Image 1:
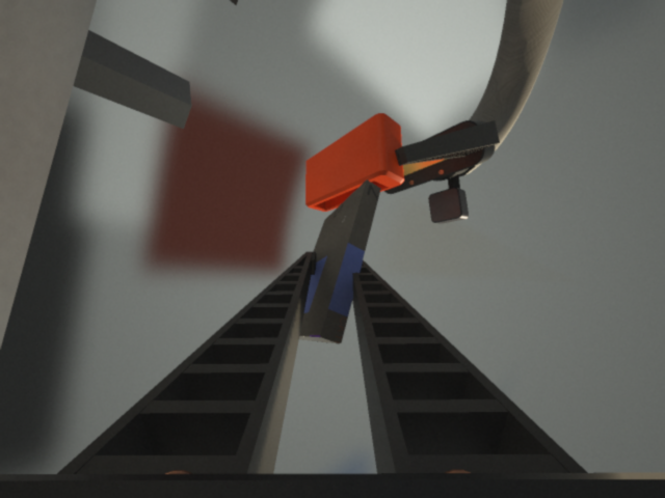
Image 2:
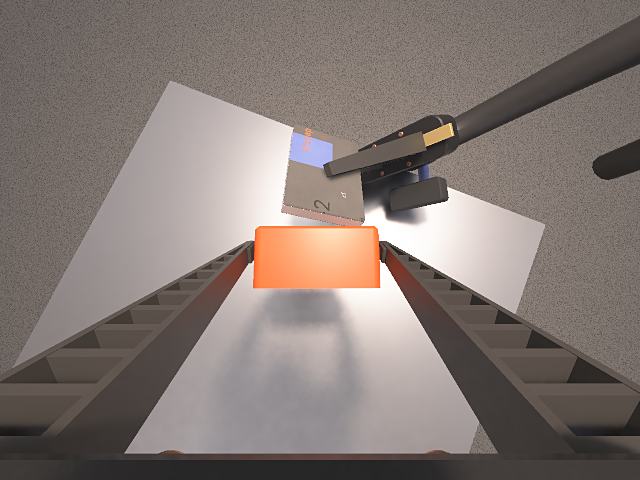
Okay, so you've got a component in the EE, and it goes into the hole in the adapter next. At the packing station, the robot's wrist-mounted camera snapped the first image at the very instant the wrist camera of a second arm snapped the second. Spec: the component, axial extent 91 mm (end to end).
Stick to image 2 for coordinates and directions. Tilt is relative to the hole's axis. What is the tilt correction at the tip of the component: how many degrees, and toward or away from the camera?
24° away from the camera
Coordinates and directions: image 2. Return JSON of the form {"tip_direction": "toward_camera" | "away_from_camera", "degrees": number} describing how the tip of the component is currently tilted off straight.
{"tip_direction": "toward_camera", "degrees": 24}
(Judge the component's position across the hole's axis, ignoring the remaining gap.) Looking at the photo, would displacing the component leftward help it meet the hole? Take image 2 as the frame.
Yes
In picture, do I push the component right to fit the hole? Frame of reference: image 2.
No
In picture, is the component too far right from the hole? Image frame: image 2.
Yes
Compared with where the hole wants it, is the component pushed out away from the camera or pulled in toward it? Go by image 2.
Pushed out
